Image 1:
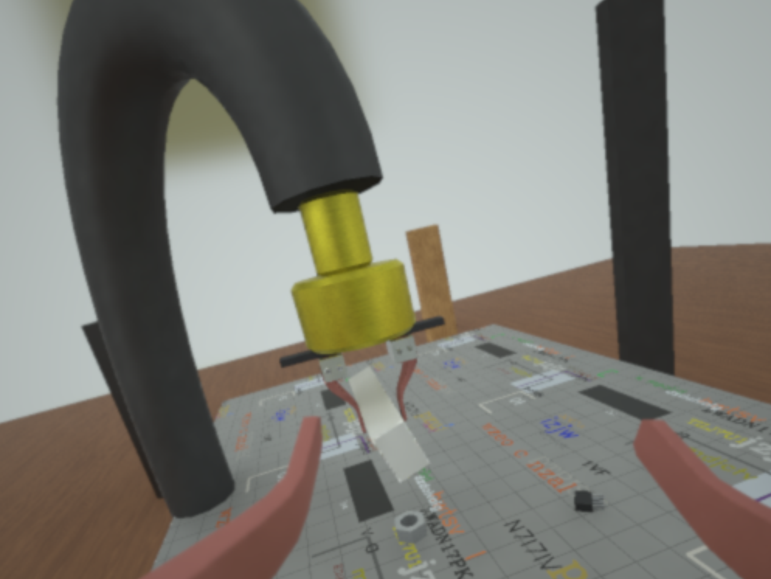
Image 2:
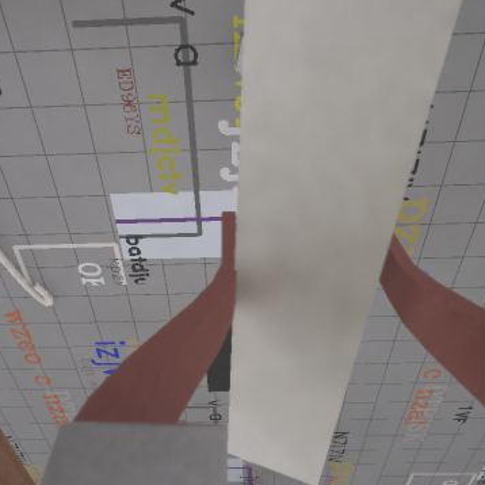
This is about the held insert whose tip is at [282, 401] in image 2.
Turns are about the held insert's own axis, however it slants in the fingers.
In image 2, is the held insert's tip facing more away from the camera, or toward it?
away

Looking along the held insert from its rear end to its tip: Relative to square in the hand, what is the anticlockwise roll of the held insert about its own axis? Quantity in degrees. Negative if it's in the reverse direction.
-18

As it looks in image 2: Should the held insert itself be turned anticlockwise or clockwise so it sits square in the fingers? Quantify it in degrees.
anticlockwise, 18 degrees
